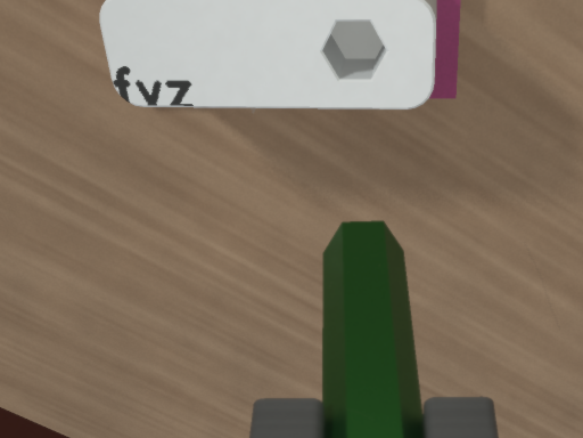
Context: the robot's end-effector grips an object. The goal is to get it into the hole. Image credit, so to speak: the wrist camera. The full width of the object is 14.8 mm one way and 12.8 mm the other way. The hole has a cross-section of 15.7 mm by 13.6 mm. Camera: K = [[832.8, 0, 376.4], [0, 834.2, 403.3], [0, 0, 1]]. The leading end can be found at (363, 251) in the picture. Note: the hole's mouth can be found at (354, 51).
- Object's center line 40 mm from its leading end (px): (371, 403)
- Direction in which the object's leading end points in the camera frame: [-0.04, -0.70, 0.72]
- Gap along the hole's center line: 74.6 mm
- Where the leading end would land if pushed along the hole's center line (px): (385, 105)

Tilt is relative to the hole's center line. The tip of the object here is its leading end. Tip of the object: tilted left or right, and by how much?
Left by 7°

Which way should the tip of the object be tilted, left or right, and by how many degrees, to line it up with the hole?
Right, 7 degrees

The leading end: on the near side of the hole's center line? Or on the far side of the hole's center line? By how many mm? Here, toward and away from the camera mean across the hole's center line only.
Far side, 11.0 mm

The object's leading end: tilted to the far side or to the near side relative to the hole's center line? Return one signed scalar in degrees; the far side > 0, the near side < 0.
-3

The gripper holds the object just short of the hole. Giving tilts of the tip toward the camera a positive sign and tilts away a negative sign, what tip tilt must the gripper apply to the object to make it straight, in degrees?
-3°
